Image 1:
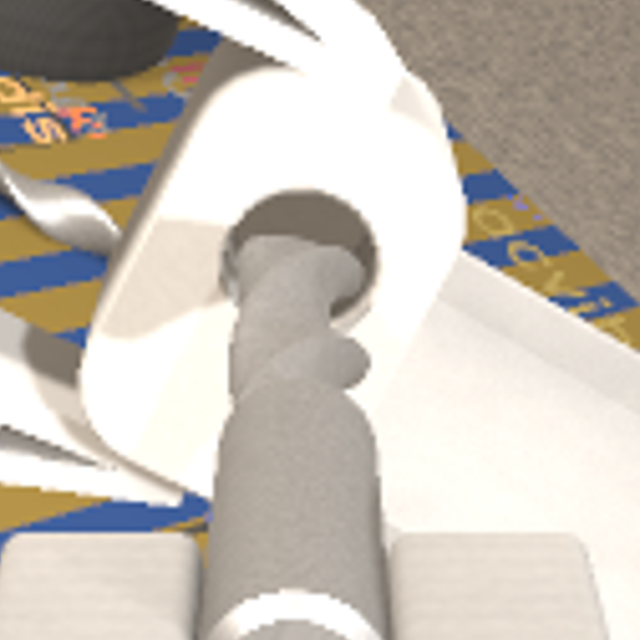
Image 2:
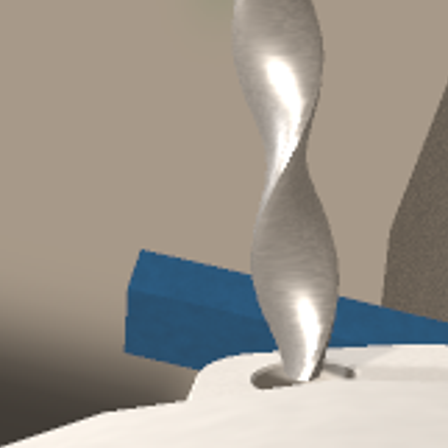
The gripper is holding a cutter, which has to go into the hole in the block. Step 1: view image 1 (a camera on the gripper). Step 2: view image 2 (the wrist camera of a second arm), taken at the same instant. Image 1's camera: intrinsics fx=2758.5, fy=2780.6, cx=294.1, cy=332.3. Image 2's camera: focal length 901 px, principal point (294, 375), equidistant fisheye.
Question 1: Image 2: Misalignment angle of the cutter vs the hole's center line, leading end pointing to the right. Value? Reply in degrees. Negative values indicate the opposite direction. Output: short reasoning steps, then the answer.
Leading end at (302, 367)
30 mm back along its center line: (281, 97)
If it were straight, that would be at (283, 97)
The difference has a component of 1.6 px to the left
At about 9.45 px/mm, that's 1.6 / 9.45 = 0.2 mm
Its tail end leans asin(0.2 / 30) = 0° that way
Answer: 0
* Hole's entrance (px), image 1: (300, 268)
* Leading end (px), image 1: (300, 267)
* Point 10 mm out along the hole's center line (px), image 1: (300, 302)
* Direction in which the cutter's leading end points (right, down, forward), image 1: [0.01, -0.26, 0.96]
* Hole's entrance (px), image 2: (305, 375)
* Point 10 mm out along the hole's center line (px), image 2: (299, 288)
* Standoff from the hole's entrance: 0.9 mm
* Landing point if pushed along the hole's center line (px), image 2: (302, 375)
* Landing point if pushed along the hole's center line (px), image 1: (300, 264)

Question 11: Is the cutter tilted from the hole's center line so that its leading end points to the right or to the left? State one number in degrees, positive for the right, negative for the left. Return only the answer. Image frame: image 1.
0
